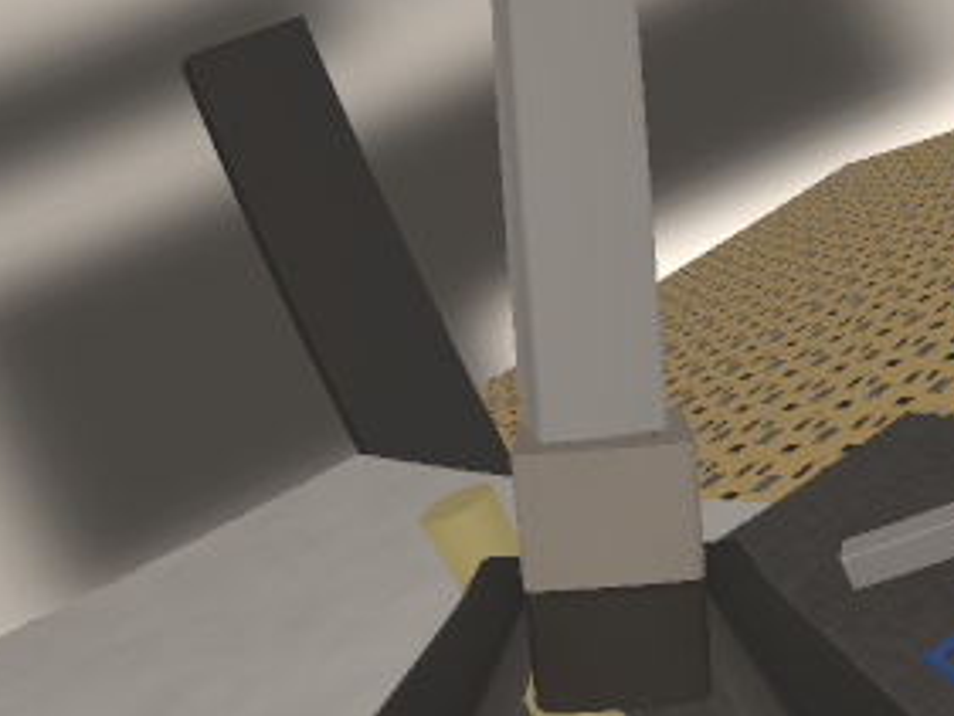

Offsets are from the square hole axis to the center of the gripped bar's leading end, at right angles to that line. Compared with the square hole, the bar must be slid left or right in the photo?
Right

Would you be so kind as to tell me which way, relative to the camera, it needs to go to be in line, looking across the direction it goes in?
Away from the camera

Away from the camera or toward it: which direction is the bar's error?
Toward the camera.

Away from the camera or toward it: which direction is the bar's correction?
Away from the camera.
